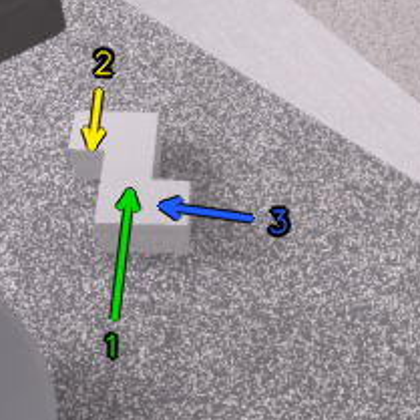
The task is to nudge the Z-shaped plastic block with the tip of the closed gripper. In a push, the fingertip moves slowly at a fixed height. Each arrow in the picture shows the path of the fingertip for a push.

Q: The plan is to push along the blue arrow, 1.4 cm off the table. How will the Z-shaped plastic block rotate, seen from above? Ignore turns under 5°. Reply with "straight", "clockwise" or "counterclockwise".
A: clockwise
